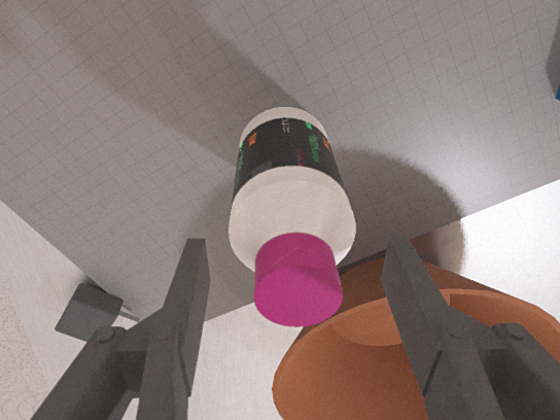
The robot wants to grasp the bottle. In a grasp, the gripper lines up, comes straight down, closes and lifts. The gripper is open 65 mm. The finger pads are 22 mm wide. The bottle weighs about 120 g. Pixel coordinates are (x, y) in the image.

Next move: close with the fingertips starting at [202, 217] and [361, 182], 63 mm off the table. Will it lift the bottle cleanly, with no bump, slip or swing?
Yes
